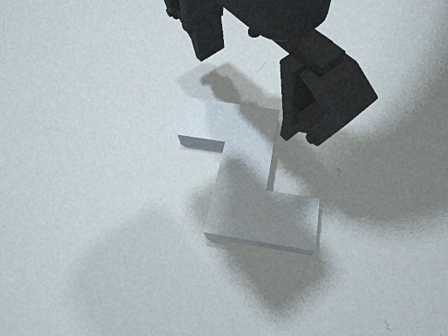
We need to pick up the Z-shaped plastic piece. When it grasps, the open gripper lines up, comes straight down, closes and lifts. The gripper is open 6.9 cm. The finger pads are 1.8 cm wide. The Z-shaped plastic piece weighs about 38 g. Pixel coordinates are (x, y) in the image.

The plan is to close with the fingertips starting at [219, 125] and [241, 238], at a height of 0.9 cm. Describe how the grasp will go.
A finger hits the Z-shaped plastic piece on the way in.
